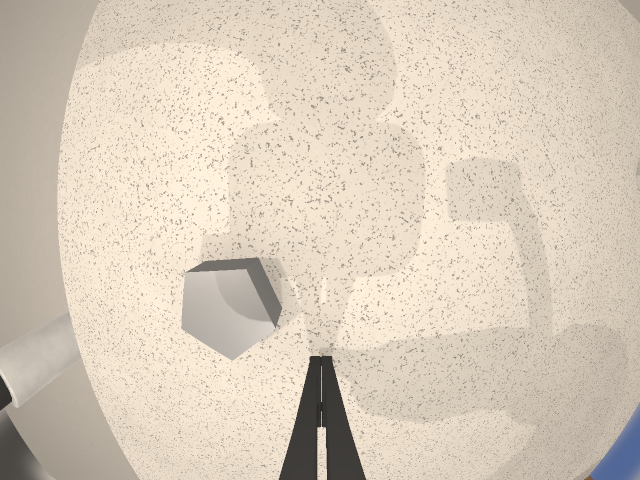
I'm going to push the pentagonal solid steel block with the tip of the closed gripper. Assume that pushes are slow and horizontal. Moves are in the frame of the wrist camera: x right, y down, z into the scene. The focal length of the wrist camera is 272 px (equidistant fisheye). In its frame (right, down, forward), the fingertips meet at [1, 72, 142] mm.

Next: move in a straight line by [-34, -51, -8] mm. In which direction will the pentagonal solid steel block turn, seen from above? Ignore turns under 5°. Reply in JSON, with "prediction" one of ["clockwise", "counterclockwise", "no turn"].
{"prediction": "counterclockwise"}

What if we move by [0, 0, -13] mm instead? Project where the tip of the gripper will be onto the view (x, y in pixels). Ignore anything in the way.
[321, 377]

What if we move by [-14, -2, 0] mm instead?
[295, 363]

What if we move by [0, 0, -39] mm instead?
[322, 405]
